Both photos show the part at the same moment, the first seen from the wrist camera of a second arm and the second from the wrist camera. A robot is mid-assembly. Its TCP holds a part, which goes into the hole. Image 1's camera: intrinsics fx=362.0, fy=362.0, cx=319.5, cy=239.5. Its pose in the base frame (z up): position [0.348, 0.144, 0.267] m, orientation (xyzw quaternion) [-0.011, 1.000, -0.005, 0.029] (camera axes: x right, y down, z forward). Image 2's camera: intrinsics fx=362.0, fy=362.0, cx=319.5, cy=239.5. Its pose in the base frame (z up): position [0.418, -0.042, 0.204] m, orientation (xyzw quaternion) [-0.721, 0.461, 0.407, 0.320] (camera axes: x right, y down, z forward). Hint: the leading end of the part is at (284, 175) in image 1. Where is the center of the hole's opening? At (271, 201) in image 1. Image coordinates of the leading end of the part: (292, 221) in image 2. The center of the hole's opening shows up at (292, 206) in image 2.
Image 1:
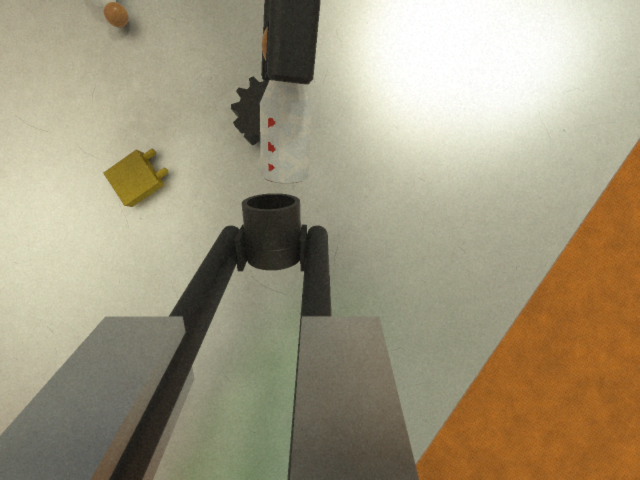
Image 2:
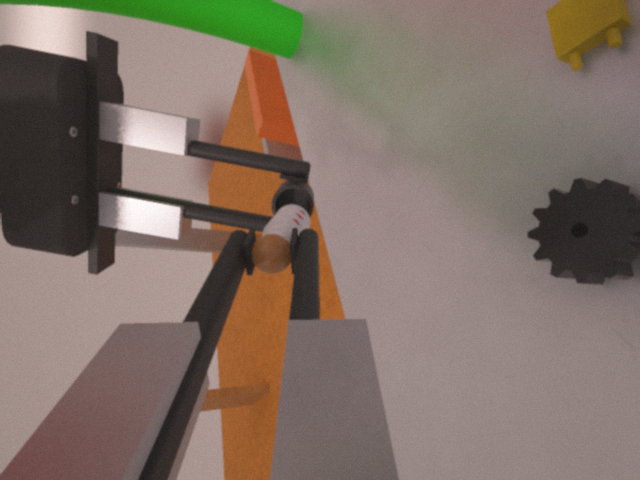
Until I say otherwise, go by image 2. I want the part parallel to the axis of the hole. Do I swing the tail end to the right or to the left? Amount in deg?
7.3° right
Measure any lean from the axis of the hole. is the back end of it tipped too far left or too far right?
left
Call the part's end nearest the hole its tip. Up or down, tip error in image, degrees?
Up 2.7°
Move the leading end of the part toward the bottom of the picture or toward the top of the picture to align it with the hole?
Up
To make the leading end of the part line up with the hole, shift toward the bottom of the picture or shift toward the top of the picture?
Up
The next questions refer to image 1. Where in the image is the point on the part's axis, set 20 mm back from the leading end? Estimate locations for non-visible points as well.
(285, 120)
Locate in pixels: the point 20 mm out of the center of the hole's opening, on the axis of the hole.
(267, 148)
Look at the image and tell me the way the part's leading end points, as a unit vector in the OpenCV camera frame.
[-0.06, 0.86, 0.50]
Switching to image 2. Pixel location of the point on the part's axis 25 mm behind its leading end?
(282, 238)
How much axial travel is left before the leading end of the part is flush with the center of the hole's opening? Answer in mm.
9.7 mm
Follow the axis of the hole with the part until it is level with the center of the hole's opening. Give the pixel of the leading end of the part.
(294, 216)
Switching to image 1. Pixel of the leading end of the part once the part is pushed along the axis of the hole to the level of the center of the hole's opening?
(285, 200)
